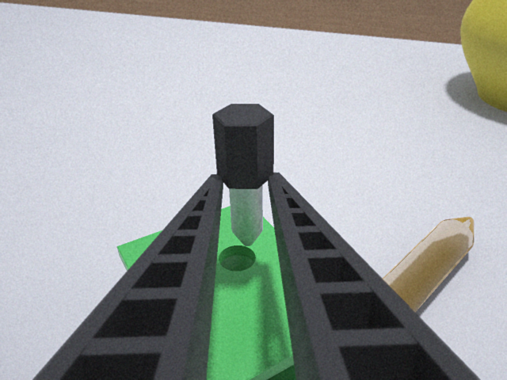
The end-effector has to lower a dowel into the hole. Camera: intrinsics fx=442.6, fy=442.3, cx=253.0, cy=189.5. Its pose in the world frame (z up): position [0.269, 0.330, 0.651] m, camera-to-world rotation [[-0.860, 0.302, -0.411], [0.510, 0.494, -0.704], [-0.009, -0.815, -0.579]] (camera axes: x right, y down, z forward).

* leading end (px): [247, 242]
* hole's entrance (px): [237, 257]
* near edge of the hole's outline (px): [237, 271]
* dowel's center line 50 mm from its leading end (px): [242, 114]
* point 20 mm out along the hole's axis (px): [235, 217]
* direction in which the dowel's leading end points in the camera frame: [0.02, 0.84, 0.54]
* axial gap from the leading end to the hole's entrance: 10 mm
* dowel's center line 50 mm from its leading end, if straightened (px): [245, 117]
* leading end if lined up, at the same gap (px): [236, 237]
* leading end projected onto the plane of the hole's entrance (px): [248, 263]
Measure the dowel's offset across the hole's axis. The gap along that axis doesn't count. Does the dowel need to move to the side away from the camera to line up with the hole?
Yes
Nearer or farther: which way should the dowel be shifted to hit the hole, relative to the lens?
Farther
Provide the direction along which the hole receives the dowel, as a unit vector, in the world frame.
[0.00, 0.00, -1.00]
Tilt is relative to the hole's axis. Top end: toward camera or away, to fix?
toward
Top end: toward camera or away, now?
away
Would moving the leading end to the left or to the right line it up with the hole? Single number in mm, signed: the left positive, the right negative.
4
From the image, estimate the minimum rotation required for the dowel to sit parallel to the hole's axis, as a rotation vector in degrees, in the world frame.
[-2, 1, 0]
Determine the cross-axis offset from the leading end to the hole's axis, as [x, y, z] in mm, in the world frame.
[2.1, -4.9, 0.0]
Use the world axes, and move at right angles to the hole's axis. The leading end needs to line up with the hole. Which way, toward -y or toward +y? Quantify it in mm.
-y, 5 mm
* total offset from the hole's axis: 5 mm
